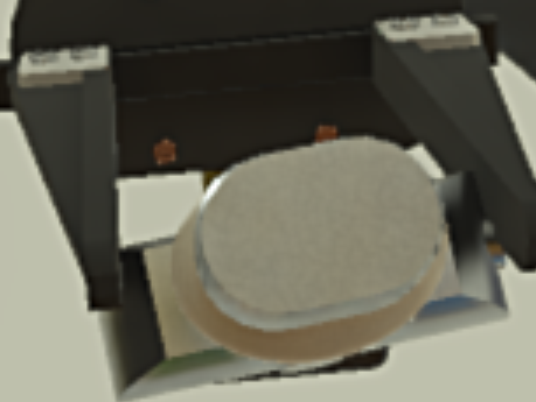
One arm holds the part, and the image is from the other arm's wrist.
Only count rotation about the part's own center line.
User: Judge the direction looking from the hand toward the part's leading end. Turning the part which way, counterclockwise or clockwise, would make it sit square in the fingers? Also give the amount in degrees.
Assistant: counterclockwise, 7.2°

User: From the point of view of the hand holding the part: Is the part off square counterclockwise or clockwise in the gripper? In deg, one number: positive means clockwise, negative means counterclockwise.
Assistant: +7.2

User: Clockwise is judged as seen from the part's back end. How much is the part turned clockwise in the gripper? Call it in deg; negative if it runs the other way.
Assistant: +7.2

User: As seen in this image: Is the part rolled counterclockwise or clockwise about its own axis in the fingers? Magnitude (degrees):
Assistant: counterclockwise, 7.2°
